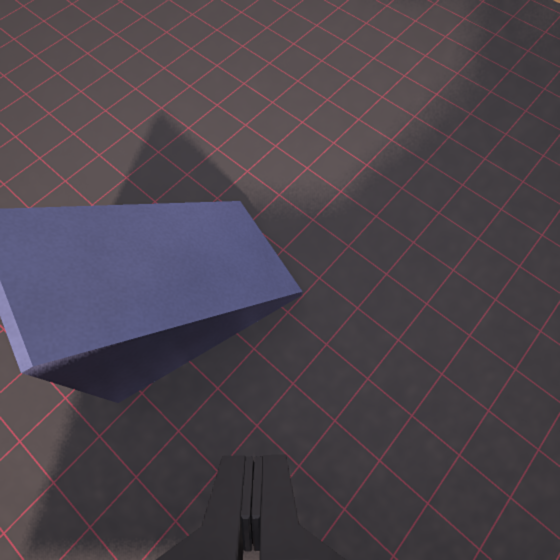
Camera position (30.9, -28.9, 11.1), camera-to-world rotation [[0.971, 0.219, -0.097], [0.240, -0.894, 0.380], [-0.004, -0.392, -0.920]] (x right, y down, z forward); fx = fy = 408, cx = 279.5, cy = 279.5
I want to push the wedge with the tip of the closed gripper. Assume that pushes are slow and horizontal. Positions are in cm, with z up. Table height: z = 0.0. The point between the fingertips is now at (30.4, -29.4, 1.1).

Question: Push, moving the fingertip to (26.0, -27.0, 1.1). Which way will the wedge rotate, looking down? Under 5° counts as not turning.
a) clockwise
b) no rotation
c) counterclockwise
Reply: a

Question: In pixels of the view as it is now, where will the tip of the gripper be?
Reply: (110, 326)
